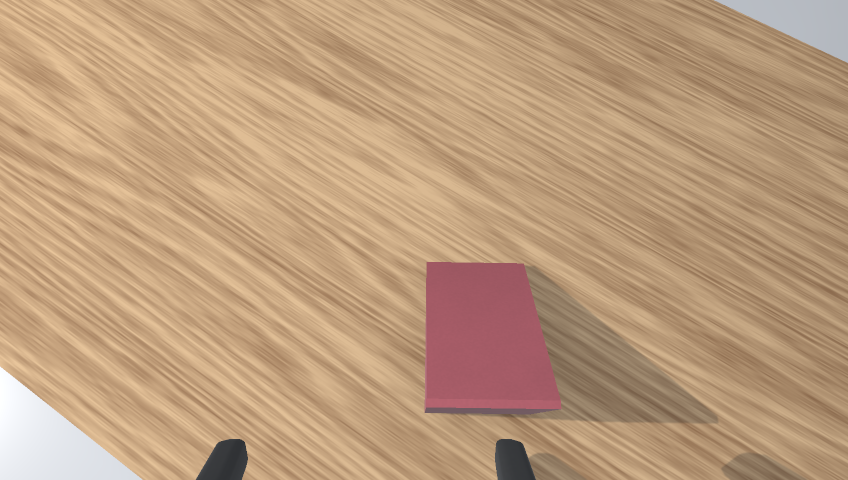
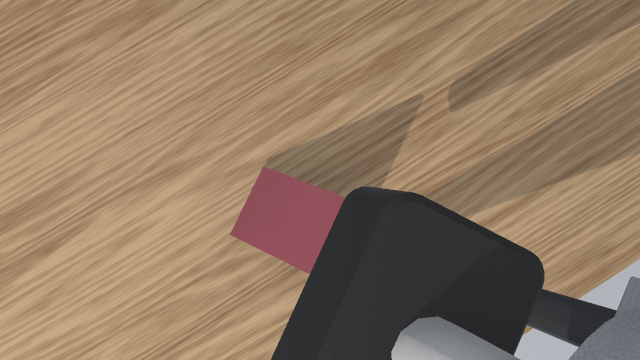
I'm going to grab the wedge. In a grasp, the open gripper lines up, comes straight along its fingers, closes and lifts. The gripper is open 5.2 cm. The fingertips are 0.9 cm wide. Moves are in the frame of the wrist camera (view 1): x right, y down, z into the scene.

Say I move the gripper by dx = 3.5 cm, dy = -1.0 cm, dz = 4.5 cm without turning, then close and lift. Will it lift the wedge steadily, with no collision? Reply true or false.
true

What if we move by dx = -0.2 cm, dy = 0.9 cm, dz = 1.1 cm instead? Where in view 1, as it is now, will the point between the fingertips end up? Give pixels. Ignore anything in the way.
(368, 469)
